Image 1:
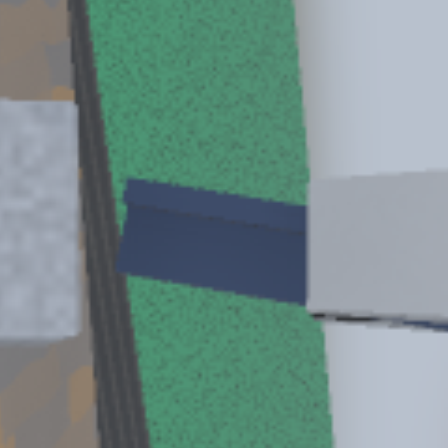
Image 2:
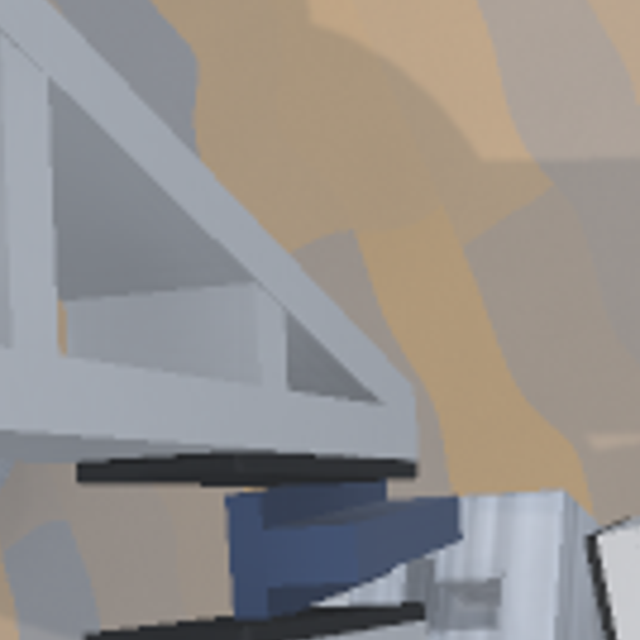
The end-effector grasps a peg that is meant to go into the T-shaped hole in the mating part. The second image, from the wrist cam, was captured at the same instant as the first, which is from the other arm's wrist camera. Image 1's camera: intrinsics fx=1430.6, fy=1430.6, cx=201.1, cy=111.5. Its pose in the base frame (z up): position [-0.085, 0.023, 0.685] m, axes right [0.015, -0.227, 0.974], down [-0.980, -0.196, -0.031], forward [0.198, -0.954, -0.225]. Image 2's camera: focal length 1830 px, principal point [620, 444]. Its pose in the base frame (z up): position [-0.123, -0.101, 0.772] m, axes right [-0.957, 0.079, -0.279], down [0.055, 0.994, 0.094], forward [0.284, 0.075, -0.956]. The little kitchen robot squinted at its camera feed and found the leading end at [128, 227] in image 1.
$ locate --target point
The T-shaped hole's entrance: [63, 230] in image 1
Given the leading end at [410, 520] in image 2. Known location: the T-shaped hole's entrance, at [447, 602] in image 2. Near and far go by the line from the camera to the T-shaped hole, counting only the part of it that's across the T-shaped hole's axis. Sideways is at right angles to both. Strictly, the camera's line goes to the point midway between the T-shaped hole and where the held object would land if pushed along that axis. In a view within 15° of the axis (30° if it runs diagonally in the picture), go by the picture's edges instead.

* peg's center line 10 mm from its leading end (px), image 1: [250, 248]
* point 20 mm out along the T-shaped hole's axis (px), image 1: [315, 229]
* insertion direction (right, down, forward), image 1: [-0.97, -0.02, -0.23]
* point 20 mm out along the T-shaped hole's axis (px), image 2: [317, 514]
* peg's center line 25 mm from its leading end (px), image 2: [310, 551]
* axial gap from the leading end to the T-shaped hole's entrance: 5.8 mm
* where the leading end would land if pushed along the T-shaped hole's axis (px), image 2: [444, 545]
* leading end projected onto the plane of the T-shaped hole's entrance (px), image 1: [56, 227]

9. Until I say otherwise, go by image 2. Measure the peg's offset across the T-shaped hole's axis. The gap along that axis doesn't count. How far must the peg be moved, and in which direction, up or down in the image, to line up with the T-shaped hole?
3.2 mm down

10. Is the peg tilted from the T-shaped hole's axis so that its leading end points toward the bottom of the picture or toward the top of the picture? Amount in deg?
up, 12°

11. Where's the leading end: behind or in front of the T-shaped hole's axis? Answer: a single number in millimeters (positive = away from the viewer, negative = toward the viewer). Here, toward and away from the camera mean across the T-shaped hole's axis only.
3.0

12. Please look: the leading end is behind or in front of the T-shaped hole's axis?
behind

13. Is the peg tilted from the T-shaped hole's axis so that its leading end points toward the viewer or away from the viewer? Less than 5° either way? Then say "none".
away

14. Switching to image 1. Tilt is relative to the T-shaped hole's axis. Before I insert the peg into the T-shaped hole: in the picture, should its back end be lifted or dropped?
Lifted

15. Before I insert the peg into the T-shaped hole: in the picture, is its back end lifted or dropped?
Dropped
